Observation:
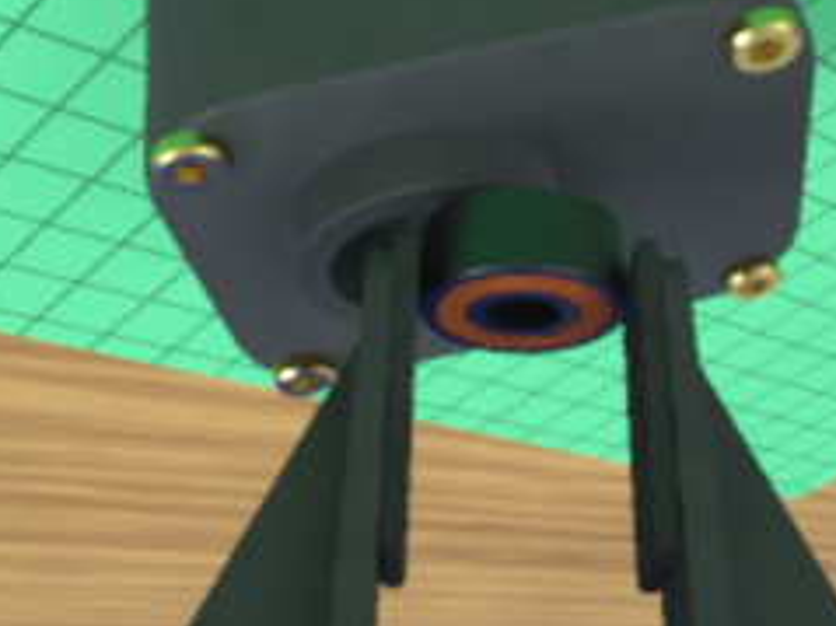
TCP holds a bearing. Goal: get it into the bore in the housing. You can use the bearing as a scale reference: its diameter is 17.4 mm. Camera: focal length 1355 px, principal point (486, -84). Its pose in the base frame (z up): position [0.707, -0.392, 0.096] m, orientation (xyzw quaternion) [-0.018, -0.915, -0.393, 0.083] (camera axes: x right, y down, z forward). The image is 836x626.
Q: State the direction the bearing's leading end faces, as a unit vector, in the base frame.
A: [-0.17, -0.07, -0.98]

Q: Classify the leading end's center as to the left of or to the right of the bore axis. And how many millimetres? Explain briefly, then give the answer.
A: Leading end at (522, 236), bore at (431, 262)
Gap along the axis ≈ 2.3 mm
Pushed straight in, it lands at (517, 213)
Its miss has a component of 93.9 px to the right
Scale that way ≈ 11.4 px/mm
Offset = 93.9 / 11.4 = 8.2 mm
Answer: Right, 8.2 mm

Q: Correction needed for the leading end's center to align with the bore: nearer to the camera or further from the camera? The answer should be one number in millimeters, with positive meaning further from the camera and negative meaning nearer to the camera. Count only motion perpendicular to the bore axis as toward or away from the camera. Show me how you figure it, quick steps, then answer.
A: Leading end at (522, 236), bore at (431, 262)
Gap along the axis ≈ 2.3 mm
Pushed straight in, it lands at (517, 213)
Its miss has a component of 31.1 px nearer to the camera
Scale that way ≈ 5.77 px/mm
Offset = 31.1 / 5.77 = 5.4 mm
Answer: 5.4

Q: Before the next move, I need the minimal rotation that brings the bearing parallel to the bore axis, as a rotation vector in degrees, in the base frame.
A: [4, -10, 0]

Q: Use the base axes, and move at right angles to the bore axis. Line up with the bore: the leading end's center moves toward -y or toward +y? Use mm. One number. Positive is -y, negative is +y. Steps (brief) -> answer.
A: Move to the right ≈ -8.2 mm, along [-0.99, -0.12, 0.00]
Move further from the camera ≈ 5.4 mm, along [-0.12, 0.99, 0.00]
y: -8.2 × -0.12 + 5.4 × 0.99 = 6.3 mm
Answer: -6.3

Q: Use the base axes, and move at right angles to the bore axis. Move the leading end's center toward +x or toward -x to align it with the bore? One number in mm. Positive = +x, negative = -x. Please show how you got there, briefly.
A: Move to the right ≈ -8.2 mm, along [-0.99, -0.12, 0.00]
Move further from the camera ≈ 5.4 mm, along [-0.12, 0.99, 0.00]
x: -8.2 × -0.99 + 5.4 × -0.12 = 7.5 mm
Answer: 7.5

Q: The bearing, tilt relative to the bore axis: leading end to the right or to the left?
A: Right

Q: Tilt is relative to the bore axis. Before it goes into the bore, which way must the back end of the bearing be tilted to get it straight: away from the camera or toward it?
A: The back end must be tilted 3° toward the camera.

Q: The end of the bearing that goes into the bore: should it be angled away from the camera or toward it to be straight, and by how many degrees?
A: Away from the camera, 3°
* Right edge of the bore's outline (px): (531, 242)
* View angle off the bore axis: 61 deg
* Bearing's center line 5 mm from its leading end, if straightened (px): (533, 289)
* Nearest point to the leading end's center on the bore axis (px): (434, 285)
